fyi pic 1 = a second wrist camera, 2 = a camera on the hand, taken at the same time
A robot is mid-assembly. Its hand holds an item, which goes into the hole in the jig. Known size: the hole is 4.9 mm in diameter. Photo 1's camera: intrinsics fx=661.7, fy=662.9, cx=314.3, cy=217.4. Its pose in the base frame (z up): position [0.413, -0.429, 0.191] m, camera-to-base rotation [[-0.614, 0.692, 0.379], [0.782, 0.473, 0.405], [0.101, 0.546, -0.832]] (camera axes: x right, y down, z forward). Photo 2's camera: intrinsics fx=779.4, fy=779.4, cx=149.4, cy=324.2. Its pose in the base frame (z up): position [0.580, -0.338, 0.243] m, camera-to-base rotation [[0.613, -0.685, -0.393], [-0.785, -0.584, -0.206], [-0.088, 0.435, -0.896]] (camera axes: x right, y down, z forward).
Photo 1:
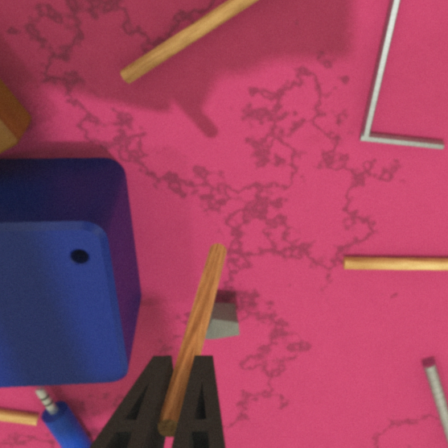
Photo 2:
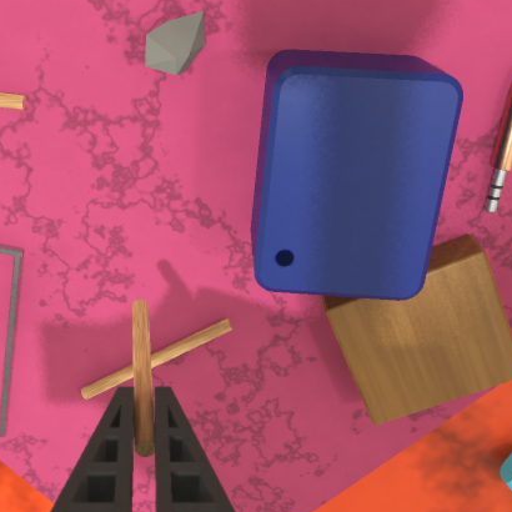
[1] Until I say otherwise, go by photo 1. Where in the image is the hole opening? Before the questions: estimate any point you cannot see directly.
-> (79, 257)
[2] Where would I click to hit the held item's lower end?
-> (218, 250)
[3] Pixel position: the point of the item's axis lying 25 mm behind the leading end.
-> (201, 309)
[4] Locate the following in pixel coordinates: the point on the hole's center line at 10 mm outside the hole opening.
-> (72, 280)
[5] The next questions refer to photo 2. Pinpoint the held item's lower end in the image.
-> (140, 306)
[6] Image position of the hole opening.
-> (284, 258)
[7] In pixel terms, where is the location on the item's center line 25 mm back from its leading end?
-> (141, 356)
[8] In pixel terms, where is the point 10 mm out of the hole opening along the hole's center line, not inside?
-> (287, 272)
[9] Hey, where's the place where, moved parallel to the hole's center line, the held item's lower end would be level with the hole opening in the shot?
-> (144, 286)
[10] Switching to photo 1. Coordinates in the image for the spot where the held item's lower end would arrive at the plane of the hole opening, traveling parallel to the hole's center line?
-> (219, 220)
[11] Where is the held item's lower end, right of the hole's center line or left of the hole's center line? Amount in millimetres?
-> 35 mm right
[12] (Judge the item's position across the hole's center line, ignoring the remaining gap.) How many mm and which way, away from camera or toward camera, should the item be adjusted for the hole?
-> 20 mm away from the camera.
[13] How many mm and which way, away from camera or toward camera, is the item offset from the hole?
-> 20 mm toward the camera.
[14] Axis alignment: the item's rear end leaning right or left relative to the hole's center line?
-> Left
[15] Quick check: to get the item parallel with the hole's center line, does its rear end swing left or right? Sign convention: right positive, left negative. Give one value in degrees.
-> 8
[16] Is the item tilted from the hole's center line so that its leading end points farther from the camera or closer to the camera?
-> Farther
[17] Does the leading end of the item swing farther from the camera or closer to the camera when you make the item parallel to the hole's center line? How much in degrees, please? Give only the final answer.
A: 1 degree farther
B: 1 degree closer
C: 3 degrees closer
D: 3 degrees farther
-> C
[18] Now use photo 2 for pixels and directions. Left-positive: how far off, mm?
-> 39 mm
